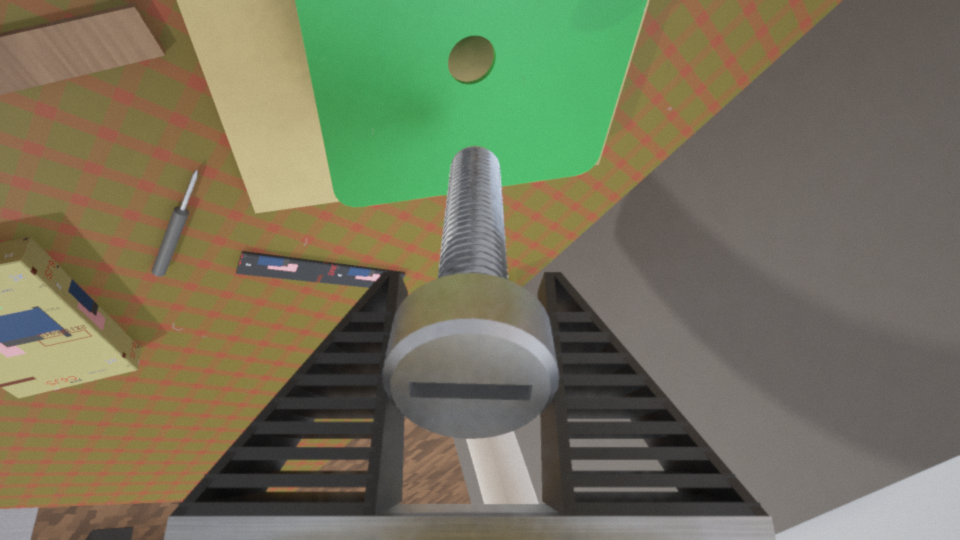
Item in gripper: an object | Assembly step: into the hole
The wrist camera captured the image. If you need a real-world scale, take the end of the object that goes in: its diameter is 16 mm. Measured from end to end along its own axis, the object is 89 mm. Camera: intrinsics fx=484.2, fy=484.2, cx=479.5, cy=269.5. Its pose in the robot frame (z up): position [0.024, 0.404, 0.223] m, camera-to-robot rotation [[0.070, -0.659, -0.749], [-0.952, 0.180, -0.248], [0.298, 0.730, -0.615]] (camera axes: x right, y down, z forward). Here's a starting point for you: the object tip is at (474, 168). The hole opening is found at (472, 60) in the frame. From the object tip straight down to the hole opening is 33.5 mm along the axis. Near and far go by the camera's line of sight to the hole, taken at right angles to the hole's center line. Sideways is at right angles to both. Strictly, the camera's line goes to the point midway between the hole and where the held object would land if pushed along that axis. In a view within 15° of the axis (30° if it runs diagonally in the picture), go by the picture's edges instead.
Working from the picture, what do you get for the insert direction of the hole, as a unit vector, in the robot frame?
[0.00, 0.00, -1.00]
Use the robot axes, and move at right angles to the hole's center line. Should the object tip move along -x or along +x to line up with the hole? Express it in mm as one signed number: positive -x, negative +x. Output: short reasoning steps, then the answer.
Move right ≈ 15.9 mm, along [0.48, -0.88, 0.00]
Move farther from the camera ≈ -12.2 mm, along [-0.88, -0.48, 0.00]
x: 15.9 × 0.48 + -12.2 × -0.88 = 18.4 mm
Answer: -18.4
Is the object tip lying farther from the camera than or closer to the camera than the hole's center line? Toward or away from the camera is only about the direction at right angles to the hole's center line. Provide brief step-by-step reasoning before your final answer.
Leading end at (474, 168), hole at (472, 60)
Gap along the axis ≈ 33.5 mm
Pushed straight in, it lands at (447, 112)
Its miss has a component of 31.3 px farther from the camera
Scale that way ≈ 2.56 px/mm
Offset = 31.3 / 2.56 = 12.2 mm
Answer: farther
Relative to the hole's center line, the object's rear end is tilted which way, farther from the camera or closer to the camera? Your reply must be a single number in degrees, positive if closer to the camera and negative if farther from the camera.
20
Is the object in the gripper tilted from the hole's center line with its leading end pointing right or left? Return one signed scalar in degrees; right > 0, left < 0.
10
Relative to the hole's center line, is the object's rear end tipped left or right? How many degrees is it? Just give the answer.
left, 10°
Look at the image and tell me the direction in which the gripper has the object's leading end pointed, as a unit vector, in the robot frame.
[-0.21, -0.31, -0.93]
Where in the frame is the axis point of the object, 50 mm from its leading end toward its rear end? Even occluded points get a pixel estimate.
(473, 258)
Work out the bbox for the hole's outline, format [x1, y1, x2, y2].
[448, 35, 495, 84]
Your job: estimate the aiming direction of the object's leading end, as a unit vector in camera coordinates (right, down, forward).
[0.00, -0.59, 0.80]
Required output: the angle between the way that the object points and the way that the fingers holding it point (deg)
32°
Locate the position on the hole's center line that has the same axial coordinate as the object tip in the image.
(504, 113)
